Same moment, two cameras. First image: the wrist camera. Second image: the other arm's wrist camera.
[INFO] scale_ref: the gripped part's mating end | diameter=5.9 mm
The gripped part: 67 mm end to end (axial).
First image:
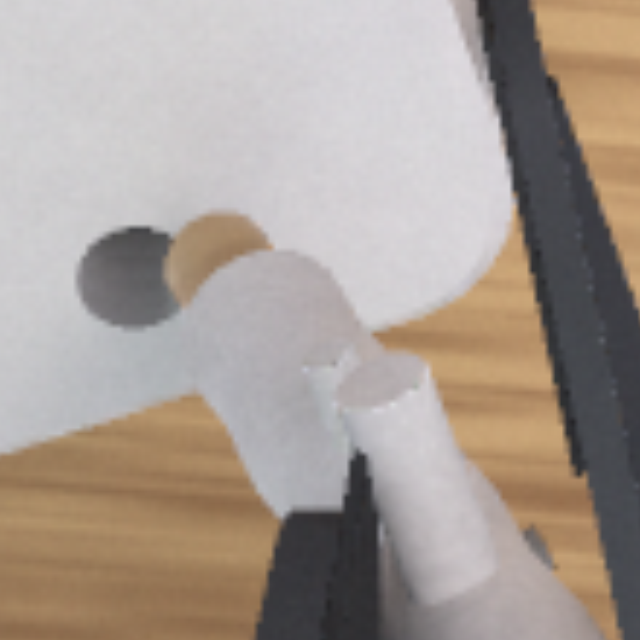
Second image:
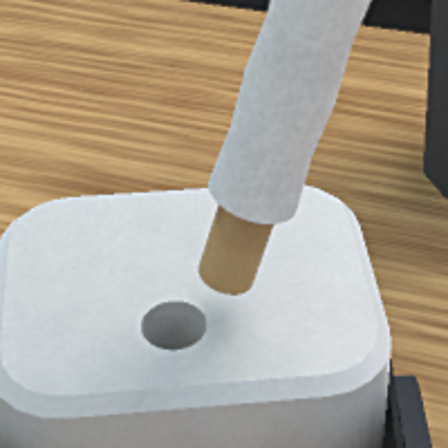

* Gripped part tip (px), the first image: (215, 259)
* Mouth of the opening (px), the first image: (135, 278)
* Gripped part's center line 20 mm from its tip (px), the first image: (317, 408)
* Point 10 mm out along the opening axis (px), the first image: (134, 379)
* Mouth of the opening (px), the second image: (173, 325)
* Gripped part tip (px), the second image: (225, 276)
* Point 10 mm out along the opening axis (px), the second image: (172, 249)
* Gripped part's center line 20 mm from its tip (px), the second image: (281, 111)
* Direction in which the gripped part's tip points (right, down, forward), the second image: [-0.28, 0.89, 0.35]
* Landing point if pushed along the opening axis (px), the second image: (225, 306)
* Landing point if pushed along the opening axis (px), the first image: (214, 220)
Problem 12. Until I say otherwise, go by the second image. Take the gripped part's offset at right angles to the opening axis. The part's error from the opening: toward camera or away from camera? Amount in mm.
Away from camera, 2.4 mm.
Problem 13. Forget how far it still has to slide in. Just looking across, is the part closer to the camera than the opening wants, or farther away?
farther away
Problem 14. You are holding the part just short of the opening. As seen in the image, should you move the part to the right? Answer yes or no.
No
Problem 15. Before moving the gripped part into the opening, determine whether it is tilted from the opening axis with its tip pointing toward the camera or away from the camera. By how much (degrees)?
5° toward
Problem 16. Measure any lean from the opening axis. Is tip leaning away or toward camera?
toward
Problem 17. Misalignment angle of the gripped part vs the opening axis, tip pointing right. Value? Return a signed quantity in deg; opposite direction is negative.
-16
